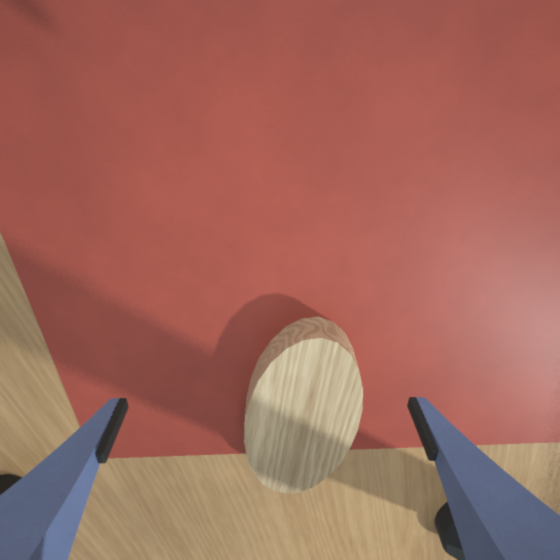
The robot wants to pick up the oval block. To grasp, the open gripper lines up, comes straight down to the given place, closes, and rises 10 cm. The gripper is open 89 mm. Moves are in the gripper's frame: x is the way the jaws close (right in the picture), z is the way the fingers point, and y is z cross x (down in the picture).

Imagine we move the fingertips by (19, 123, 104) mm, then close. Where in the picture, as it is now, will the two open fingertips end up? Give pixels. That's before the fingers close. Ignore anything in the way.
(233, 413) and (358, 413)

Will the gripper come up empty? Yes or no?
No

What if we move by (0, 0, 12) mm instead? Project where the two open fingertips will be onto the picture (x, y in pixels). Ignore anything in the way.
(139, 374) and (396, 373)

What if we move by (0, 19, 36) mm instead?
(163, 369) and (373, 369)
